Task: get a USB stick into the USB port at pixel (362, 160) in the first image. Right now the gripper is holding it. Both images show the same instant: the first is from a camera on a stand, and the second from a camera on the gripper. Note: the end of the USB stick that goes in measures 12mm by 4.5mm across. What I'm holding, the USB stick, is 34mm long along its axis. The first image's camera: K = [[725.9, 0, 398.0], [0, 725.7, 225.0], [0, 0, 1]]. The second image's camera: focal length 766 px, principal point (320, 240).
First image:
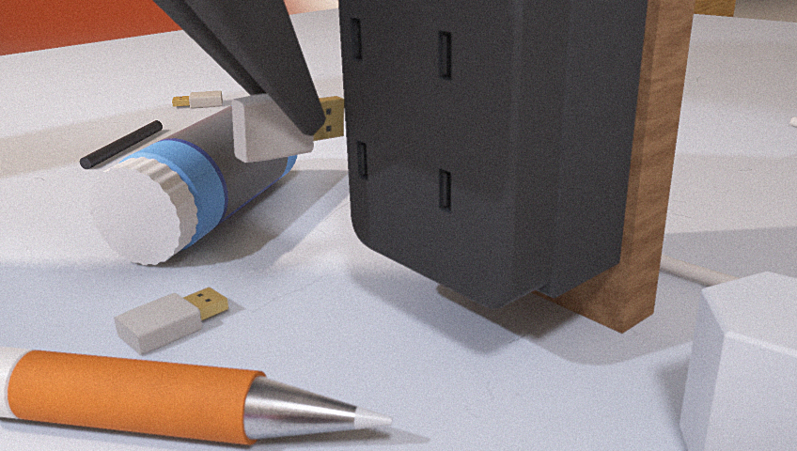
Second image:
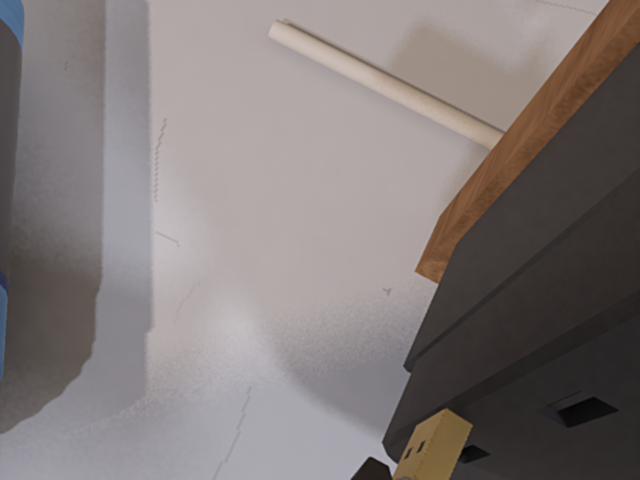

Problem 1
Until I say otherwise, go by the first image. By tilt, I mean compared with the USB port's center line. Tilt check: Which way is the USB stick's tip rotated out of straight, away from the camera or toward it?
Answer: The tip is rotated 2° toward the camera.

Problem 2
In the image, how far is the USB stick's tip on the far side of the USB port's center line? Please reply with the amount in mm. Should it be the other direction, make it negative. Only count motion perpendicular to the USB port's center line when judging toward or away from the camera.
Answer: 3

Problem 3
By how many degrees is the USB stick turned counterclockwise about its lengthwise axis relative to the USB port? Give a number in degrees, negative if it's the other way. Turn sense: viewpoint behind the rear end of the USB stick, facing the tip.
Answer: -2

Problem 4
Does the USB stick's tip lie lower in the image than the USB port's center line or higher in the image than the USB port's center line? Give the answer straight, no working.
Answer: Higher

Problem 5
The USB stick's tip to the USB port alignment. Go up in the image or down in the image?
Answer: Down

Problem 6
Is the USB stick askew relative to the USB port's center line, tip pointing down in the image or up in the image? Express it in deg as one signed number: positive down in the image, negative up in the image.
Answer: 5

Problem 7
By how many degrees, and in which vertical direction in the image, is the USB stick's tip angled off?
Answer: 5° down

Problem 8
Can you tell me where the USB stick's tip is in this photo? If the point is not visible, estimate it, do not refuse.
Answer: (340, 116)

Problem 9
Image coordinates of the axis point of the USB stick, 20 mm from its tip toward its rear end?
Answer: (283, 124)

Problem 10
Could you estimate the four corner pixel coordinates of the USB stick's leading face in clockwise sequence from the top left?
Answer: (336, 95), (344, 98), (344, 136), (336, 133)

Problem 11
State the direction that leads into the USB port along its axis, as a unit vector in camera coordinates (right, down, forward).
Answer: [0.76, -0.28, 0.59]

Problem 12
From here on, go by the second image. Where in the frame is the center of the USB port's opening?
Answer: (464, 452)

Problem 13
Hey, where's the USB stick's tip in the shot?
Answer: (443, 424)

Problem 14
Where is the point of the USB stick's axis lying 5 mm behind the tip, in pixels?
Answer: (430, 454)

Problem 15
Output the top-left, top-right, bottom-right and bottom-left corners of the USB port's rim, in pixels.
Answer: (438, 451), (464, 440), (492, 454), (464, 464)

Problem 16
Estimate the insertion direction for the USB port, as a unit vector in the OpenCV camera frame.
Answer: [0.43, -0.80, 0.43]

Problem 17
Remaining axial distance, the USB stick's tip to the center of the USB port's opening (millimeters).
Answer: 1 mm

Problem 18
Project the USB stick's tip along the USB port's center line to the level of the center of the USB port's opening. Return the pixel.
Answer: (447, 415)

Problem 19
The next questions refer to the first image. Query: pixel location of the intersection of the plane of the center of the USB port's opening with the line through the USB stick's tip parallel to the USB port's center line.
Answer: (344, 115)
